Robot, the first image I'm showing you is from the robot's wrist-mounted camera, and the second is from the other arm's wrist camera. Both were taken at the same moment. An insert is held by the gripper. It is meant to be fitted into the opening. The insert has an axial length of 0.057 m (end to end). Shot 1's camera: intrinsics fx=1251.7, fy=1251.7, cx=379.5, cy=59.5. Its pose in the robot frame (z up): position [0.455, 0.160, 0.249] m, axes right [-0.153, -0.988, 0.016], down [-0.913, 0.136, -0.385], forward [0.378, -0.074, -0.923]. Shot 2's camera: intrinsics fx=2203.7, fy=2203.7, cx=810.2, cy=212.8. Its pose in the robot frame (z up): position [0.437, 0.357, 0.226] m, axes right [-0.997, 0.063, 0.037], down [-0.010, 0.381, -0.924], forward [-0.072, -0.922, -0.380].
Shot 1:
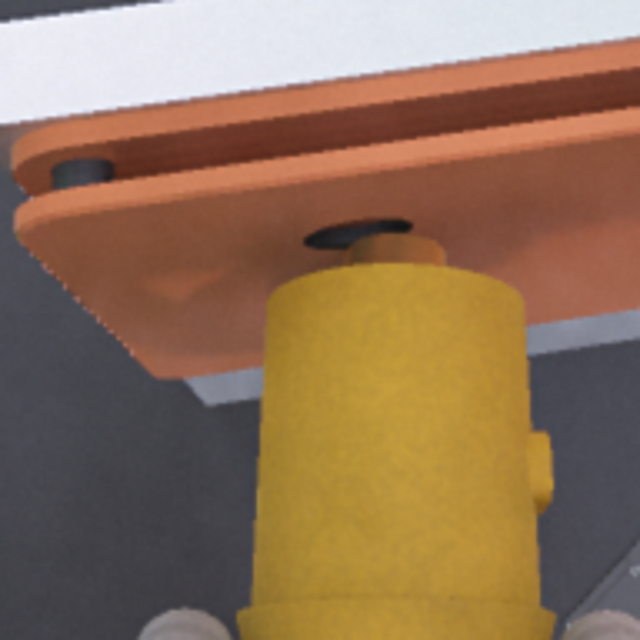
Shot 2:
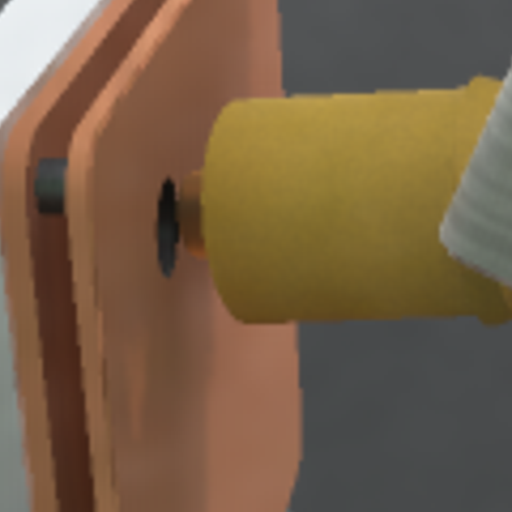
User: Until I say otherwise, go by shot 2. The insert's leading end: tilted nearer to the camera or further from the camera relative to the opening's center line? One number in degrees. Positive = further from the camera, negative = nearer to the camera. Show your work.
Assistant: If it were straight, the insert would be seen about 79° from end-on
It's seen about 67° from end-on
Its back end leans 79 - 67 = 12° nearer to the camera, so its leading end points further from the camera
=> 12

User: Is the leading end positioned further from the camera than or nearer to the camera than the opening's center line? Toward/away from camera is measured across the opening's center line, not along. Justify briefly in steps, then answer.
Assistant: Shot 2: leading end at (194, 214), opening at (167, 228)
Shot 1: leading end at (395, 250), opening at (358, 234)
Let g be the gap along the axis, d the offset away from shot 2's camera, and s the offset downward in shot 2
s ≈ -1.3 mm
In shot 2 it looks 2.5 mm out along the axis: 0.98 g + 0.21 d = 2.5
In shot 1 it looks 3.0 mm across the axis (right is positive): 0.91 d - 0.42 s = 3.0
Solving: g = 2.0 mm, d = 2.7 mm
=> further

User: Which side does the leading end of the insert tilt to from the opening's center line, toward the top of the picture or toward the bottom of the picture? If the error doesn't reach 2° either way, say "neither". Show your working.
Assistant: Leading end at (194, 214)
20 mm back along its center line: (390, 205)
If it were straight, that would be at (399, 216)
The difference has a component of 10.5 px toward the top of the picture
At about 10.14 px/mm, that's 10.5 / 10.14 = 1.0 mm
Its back end leans asin(1.0 / 20) = 3° that way, so its leading end points toward the bottom of the picture
=> down
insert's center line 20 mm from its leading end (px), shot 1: (395, 485)
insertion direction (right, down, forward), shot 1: [-0.15, -0.91, 0.38]
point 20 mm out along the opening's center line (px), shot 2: (375, 230)
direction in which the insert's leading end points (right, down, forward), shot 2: [-0.99, 0.04, 0.12]
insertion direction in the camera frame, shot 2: [-1.00, -0.01, -0.07]
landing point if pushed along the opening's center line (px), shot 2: (174, 214)
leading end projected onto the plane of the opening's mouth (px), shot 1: (391, 229)
